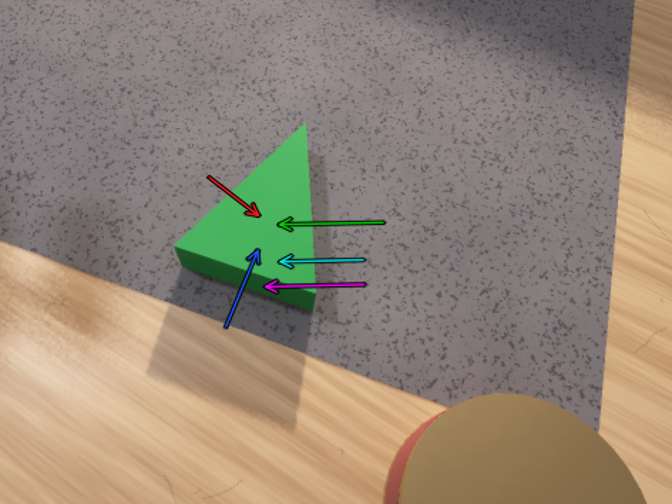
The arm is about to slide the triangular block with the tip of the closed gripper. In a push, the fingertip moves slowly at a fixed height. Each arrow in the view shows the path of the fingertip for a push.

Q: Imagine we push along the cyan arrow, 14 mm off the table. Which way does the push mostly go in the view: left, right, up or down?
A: left

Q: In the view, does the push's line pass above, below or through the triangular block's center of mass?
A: Below it

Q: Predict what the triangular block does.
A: It slides, and turns clockwise by about 30° (seen from above).
